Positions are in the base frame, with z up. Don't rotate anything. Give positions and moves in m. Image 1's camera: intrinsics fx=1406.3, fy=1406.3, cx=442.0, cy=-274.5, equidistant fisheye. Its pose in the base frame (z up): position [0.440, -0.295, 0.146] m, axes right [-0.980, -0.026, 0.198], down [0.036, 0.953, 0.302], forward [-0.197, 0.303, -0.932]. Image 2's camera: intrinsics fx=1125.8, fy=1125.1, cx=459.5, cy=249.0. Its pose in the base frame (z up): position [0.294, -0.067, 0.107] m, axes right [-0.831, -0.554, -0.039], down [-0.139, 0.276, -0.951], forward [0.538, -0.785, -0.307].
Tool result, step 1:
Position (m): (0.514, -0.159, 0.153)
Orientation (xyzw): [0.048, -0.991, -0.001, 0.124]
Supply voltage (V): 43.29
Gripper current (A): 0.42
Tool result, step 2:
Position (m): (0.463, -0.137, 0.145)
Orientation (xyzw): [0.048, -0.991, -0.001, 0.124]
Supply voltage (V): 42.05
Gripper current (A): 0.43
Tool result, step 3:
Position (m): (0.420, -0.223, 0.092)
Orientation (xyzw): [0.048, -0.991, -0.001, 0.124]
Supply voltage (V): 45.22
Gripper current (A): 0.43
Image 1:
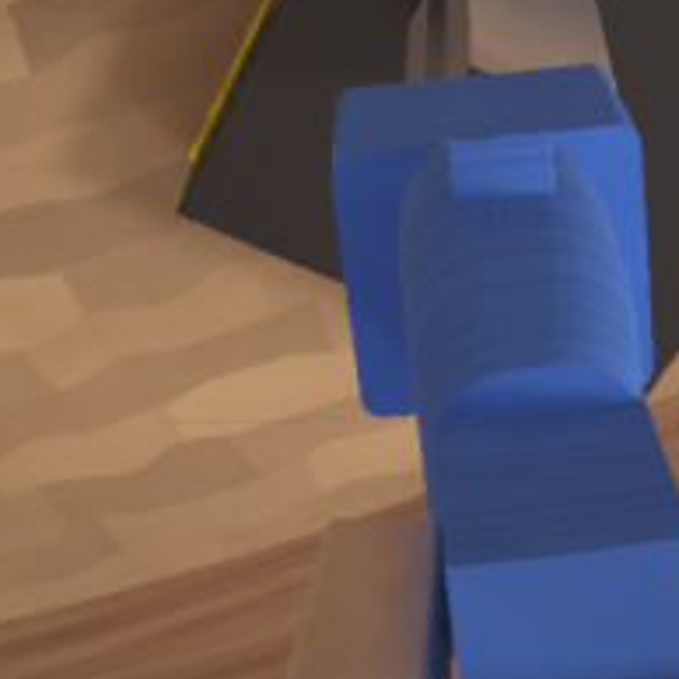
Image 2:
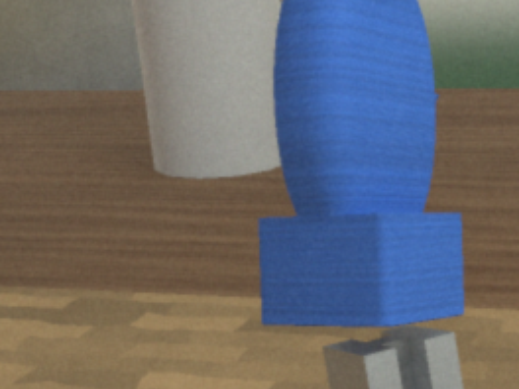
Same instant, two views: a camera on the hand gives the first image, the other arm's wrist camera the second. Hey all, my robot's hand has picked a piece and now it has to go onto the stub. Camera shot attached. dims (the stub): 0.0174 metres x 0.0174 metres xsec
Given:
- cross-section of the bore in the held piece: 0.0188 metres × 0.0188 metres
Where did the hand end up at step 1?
(0.514, -0.159, 0.153)
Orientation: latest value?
[0.048, -0.991, -0.001, 0.124]
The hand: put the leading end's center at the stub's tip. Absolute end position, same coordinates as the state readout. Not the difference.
(0.416, -0.224, 0.088)
